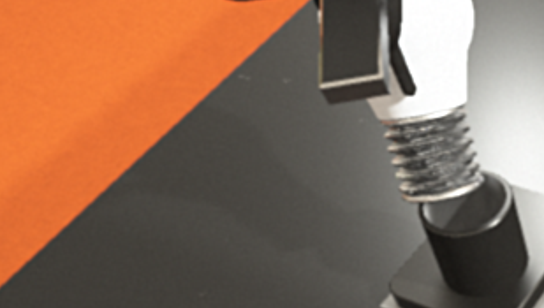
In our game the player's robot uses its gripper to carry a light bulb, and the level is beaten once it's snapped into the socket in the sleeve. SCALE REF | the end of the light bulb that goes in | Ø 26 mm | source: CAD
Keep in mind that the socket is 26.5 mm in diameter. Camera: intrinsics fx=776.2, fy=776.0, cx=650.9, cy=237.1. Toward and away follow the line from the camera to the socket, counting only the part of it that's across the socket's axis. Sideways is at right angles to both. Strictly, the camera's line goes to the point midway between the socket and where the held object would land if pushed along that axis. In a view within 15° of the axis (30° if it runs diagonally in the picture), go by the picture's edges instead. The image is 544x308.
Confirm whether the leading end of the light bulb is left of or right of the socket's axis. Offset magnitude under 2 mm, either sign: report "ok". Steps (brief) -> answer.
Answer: Leading end at [443, 191], socket at [465, 200]
Gap along the axis ≈ 6.1 mm
Pushed straight in, it lands at [448, 204]
Its miss has a component of 17.2 px left
Scale that way ≈ 3.22 px/mm
Offset = 17.2 / 3.22 = 5.3 mm
Final answer: Left
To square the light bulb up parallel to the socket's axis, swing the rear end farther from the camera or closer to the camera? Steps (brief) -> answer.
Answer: If it were straight, the light bulb would be seen about 49° from end-on
It's seen about 77° from end-on
Its rear end leans 77 - 49 = 28° farther from the camera, so its leading end points closer to the camera
Final answer: Closer
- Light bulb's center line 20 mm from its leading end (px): [427, 128]
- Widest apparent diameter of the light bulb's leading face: 77 px
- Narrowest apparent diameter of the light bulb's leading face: 16 px
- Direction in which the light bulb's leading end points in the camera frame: [0.16, 0.93, 0.32]
